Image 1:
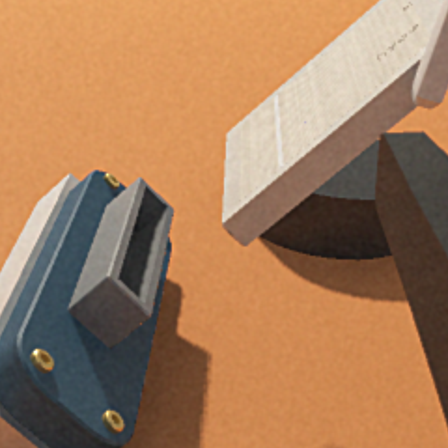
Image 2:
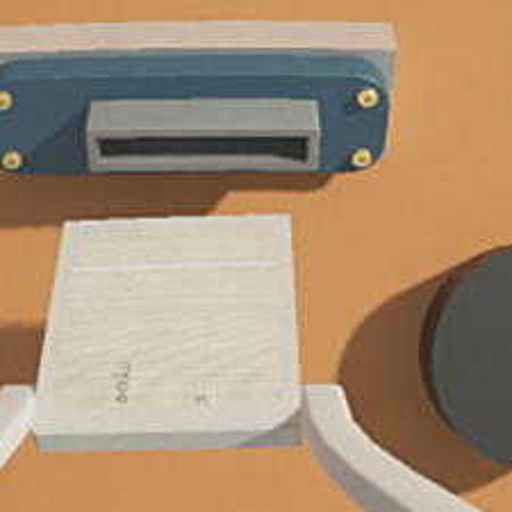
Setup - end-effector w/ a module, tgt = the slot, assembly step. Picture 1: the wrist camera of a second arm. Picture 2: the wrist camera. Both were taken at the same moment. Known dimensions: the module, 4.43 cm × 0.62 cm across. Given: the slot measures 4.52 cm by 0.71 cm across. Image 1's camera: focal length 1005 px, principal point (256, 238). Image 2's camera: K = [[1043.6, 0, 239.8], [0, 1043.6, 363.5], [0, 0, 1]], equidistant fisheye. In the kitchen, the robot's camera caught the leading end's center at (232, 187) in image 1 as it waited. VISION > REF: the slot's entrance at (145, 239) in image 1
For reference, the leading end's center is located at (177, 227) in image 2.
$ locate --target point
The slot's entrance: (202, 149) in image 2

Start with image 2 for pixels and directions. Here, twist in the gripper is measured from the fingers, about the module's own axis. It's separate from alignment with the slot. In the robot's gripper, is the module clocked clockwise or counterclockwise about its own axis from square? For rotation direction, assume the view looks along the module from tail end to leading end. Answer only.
counterclockwise

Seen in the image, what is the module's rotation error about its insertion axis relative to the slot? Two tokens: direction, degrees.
anticlockwise 2.0

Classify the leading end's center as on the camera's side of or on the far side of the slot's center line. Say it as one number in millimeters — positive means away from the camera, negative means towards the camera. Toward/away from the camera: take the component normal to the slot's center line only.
3

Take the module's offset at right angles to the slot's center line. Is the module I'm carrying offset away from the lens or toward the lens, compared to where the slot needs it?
It's offset away from the lens.

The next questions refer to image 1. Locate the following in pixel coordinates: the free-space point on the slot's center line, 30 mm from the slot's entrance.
(252, 148)

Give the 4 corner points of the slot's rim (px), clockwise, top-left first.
(145, 185), (168, 207), (145, 303), (118, 278)

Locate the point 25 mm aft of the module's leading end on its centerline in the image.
(329, 105)

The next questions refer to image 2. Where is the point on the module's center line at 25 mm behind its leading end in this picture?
(172, 317)

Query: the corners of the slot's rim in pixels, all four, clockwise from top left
(95, 137), (308, 136), (307, 163), (98, 164)

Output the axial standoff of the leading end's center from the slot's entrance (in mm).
23

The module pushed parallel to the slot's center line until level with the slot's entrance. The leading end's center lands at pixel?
(181, 158)

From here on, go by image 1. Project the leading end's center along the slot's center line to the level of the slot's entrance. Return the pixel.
(150, 255)

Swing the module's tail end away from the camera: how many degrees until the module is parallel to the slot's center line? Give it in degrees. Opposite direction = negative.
0.0
